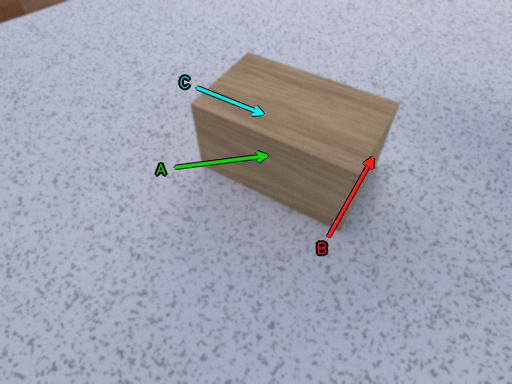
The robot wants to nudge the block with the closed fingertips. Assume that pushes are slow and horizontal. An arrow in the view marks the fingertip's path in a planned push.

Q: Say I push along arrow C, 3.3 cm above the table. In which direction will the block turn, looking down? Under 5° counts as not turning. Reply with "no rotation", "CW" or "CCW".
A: no rotation
